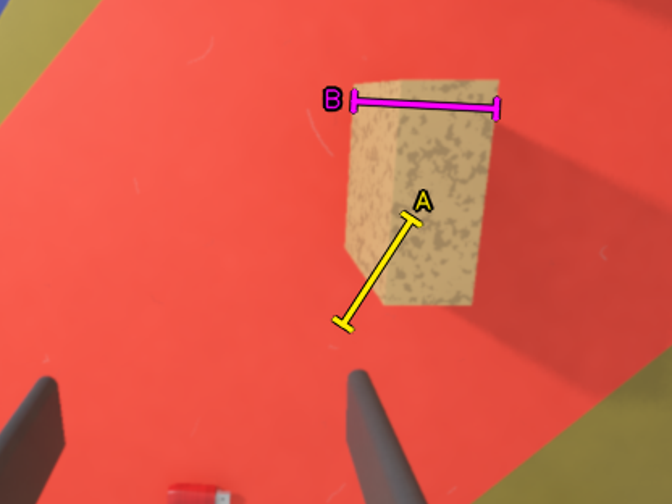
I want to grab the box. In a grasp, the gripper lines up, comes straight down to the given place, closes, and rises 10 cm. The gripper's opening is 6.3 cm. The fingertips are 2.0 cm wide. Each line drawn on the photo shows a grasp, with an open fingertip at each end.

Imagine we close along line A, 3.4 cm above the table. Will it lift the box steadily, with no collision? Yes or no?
No
